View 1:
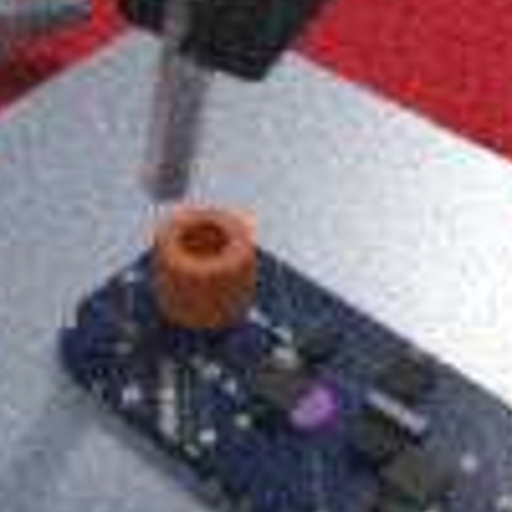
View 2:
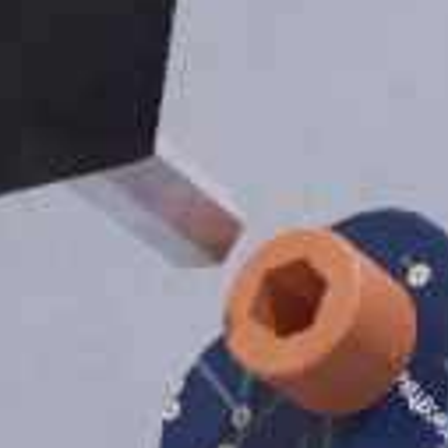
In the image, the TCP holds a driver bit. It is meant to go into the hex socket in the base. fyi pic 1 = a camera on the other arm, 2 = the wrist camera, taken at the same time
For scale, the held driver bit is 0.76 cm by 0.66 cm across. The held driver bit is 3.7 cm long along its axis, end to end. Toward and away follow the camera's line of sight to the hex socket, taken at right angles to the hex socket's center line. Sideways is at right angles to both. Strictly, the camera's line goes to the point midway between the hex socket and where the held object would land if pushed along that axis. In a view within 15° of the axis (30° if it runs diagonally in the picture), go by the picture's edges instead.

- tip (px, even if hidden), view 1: (165, 187)
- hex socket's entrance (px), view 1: (203, 239)
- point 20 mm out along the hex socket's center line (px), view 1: (203, 126)
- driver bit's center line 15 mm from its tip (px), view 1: (179, 108)
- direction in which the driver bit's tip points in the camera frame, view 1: [-0.15, 0.78, 0.61]
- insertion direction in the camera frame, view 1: [-0.01, 0.83, 0.56]
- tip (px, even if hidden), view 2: (207, 232)
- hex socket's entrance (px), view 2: (287, 299)
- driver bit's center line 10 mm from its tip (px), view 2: (150, 187)
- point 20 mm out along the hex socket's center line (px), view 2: (148, 198)
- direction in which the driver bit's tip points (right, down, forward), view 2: [0.47, 0.20, 0.86]
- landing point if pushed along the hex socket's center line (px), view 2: (246, 260)
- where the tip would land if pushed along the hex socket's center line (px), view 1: (166, 219)
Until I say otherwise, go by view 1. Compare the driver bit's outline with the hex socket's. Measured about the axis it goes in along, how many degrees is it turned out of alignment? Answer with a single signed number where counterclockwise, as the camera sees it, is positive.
-13 degrees
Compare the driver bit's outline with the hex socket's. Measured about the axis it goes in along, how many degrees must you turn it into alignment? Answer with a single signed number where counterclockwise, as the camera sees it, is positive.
+13 degrees
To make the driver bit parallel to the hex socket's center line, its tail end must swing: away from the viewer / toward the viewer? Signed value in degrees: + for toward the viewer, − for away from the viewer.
-4
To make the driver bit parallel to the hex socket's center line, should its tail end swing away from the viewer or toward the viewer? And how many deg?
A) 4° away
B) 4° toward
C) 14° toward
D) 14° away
A
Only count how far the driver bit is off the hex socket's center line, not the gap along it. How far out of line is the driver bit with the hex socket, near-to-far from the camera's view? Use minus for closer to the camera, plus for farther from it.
+4.1 mm
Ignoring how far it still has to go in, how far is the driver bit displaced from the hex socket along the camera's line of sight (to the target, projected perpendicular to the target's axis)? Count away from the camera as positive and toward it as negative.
+4.1 mm
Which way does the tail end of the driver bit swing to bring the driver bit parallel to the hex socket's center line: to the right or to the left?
left
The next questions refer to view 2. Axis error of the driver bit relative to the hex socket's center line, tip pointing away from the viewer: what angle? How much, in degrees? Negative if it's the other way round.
9
